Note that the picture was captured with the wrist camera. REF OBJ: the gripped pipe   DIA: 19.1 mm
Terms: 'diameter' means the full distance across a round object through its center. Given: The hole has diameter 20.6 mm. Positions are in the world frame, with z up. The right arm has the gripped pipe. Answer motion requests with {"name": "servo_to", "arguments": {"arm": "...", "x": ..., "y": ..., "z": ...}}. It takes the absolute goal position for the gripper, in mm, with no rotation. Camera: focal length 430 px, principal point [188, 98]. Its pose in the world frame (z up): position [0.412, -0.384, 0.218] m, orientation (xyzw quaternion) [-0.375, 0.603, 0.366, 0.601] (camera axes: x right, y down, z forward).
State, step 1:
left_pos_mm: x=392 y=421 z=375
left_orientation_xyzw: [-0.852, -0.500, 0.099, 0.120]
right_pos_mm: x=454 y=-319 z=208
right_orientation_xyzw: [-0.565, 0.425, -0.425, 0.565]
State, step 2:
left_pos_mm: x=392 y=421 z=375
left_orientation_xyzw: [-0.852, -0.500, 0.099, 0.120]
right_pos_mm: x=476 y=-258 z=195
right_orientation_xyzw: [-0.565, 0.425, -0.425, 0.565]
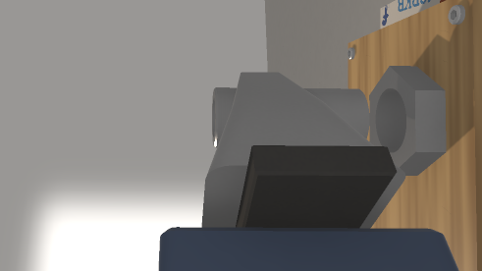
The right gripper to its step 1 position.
{"name": "servo_to", "arguments": {"arm": "right", "x": 454, "y": -319, "z": 208}}
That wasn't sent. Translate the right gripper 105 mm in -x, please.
{"name": "servo_to", "arguments": {"arm": "right", "x": 371, "y": -258, "z": 195}}
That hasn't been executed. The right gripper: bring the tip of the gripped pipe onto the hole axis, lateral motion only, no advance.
{"name": "servo_to", "arguments": {"arm": "right", "x": 476, "y": -258, "z": 195}}
